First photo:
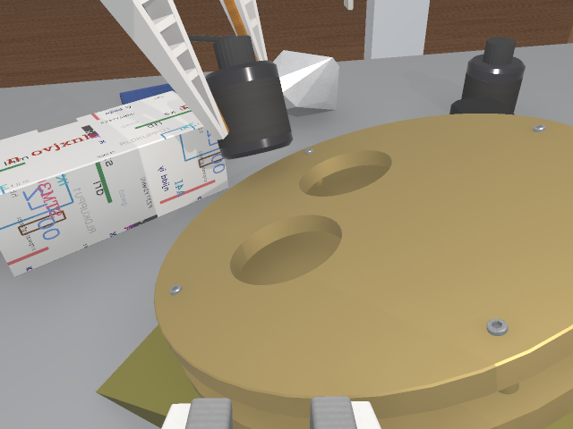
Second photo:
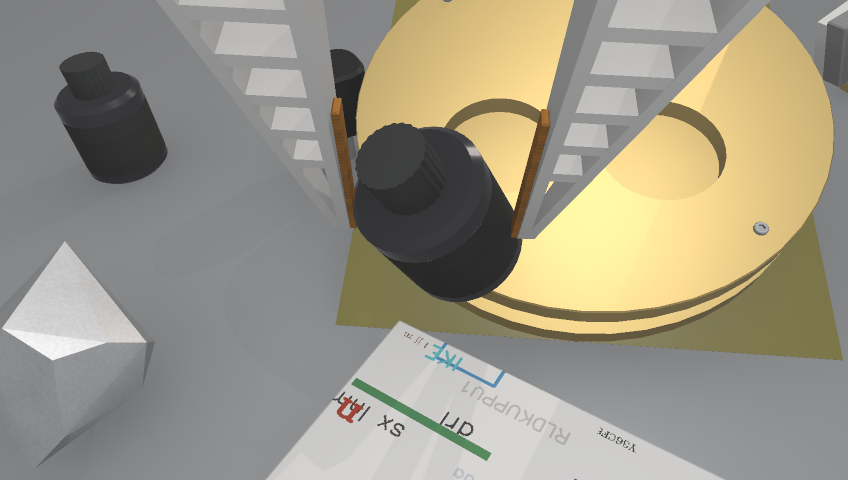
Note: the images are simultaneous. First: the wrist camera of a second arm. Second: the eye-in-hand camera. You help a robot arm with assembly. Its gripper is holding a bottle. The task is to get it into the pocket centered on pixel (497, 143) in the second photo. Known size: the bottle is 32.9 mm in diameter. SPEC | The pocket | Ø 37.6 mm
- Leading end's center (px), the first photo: (258, 151)
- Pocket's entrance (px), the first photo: (344, 171)
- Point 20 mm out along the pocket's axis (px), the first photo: (330, 125)
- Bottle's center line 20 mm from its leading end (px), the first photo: (247, 107)
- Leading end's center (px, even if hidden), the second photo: (465, 247)
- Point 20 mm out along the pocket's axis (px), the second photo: (497, 102)
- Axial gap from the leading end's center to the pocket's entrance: 9.7 mm
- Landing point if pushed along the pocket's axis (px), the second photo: (467, 263)
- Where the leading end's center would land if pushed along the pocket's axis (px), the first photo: (265, 170)

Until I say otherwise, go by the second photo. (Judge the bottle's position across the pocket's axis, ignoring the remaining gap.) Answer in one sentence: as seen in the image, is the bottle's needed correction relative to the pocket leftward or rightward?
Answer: Its needed correction is rightward.

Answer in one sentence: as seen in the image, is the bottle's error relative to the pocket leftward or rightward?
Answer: Its error is leftward.

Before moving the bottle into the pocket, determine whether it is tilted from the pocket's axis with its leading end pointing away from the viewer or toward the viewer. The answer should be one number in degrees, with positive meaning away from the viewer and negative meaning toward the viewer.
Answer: 2

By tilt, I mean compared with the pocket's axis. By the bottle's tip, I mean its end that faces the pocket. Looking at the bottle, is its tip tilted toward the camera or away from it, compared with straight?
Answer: away

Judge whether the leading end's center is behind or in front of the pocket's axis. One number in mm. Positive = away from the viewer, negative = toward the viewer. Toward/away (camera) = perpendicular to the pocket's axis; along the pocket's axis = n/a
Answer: -41.9

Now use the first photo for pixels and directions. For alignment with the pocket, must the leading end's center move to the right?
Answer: Yes

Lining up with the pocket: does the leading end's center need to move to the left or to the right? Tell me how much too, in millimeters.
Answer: 31.3 mm right
